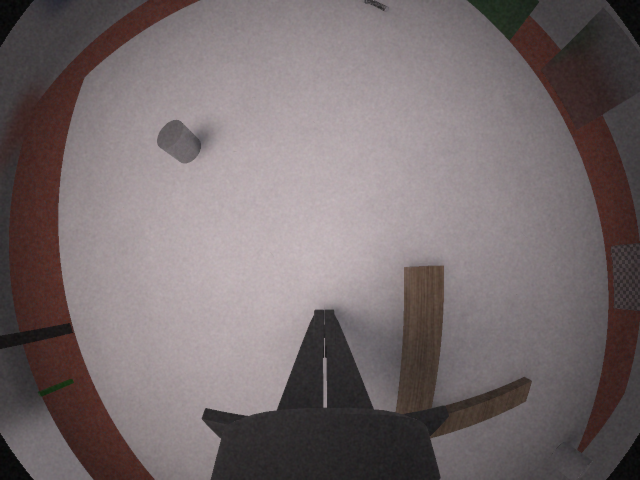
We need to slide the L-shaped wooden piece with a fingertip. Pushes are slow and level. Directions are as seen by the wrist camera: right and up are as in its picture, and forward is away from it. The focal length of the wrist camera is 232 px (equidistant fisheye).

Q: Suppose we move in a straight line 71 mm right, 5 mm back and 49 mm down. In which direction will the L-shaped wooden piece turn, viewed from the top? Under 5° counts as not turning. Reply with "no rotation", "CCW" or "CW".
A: no rotation

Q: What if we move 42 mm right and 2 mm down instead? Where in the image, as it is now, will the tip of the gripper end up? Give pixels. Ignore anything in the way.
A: (391, 317)

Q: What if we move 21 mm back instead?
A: (325, 328)

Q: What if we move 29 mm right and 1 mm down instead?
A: (371, 315)

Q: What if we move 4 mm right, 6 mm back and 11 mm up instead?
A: (332, 301)

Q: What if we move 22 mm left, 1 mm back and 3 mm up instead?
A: (287, 312)
